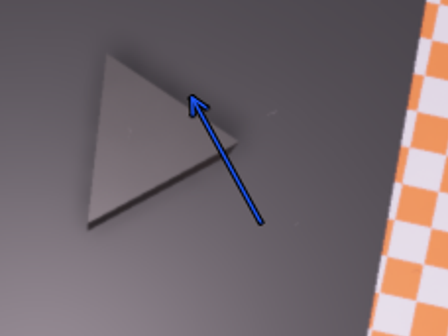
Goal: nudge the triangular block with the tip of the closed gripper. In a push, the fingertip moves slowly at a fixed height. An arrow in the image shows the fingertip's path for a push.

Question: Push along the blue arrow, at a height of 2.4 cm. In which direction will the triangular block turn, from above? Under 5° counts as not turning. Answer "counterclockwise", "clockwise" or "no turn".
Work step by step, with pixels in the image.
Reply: The push goes from (260, 222) to (192, 97).
In the image, it goes mostly up.
The center of mass is at (142, 146).
The push's line passes right of the center of mass.
Pushing up, right of the center of mass, turns it counterclockwise.
Answer: counterclockwise
